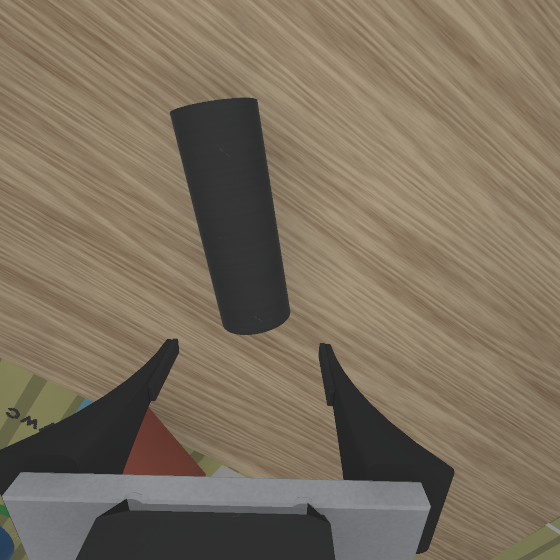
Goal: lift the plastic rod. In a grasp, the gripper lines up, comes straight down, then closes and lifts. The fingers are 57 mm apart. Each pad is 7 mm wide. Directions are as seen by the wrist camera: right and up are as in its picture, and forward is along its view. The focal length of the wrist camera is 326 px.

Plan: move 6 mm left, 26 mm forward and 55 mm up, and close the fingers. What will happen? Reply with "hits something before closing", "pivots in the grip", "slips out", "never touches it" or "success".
success
